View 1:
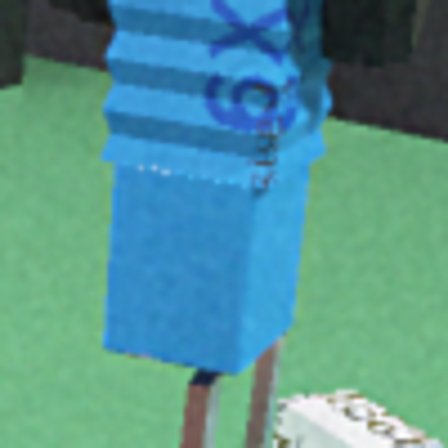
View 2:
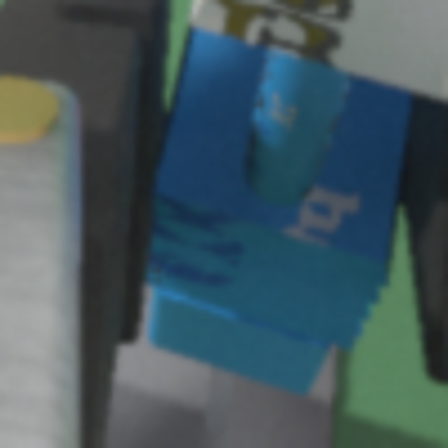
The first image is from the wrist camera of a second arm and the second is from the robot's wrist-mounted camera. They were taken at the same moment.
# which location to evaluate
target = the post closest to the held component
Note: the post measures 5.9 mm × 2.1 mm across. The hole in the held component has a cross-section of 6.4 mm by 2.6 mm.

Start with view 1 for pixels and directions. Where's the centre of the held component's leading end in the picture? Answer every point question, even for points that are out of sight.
x=200, y=338

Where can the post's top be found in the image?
x=205, y=375

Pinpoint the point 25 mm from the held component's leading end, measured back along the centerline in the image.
x=225, y=47

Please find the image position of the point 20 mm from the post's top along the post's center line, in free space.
x=233, y=149

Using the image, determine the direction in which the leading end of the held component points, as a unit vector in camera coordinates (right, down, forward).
[-0.09, 0.88, 0.46]

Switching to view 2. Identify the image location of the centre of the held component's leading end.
x=251, y=253

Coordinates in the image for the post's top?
x=237, y=250

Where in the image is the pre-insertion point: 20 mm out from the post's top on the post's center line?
x=247, y=171

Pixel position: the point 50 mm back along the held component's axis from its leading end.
x=321, y=2

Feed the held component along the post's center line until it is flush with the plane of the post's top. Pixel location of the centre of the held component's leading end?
x=249, y=263

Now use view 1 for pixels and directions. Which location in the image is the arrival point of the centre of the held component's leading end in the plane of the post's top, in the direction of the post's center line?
x=196, y=370

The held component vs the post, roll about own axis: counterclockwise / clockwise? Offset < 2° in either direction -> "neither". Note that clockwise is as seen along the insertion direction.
clockwise

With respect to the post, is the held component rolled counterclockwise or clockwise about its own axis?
clockwise

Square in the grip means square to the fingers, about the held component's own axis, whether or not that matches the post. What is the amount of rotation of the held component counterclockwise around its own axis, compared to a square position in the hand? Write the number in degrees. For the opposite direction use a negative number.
-9

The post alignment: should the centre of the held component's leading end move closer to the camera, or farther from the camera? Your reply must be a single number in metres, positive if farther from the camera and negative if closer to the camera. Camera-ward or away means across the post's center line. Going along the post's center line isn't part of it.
-0.001
